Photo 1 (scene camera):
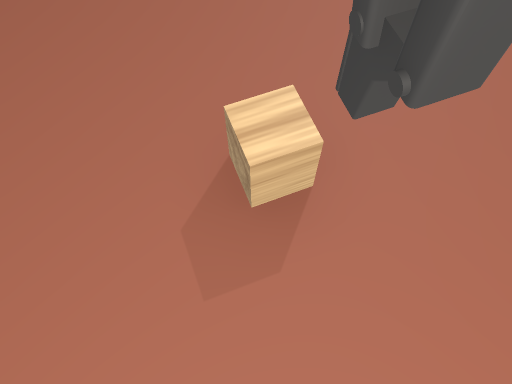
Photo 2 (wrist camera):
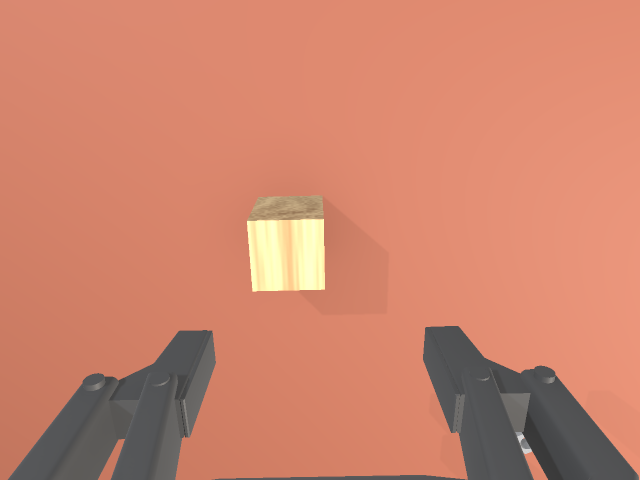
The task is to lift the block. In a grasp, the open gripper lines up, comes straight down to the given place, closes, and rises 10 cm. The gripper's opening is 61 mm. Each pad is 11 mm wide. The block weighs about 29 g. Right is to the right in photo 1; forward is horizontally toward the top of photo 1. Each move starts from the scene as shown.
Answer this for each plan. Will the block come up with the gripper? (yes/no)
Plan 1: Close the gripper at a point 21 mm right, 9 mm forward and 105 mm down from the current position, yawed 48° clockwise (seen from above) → no
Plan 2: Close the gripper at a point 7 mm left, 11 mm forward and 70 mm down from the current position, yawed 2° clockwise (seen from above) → no
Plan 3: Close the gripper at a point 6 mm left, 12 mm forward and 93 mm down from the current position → yes
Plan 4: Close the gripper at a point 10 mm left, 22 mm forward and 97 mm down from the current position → yes
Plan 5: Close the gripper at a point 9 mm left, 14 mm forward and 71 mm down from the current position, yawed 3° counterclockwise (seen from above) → no
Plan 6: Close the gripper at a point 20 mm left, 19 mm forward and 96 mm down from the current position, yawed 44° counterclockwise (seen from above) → no
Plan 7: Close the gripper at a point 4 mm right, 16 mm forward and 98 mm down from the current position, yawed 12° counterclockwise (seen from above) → yes
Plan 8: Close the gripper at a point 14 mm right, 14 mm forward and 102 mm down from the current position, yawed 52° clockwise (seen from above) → no
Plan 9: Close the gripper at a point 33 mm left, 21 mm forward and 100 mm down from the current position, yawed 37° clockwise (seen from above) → no
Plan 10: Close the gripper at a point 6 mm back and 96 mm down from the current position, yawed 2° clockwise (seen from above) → no
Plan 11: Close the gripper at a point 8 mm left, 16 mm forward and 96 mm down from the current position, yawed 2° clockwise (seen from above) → yes
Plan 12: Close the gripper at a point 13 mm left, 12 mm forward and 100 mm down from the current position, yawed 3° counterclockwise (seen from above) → yes
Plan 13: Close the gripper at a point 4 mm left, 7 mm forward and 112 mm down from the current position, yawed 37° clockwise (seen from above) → yes
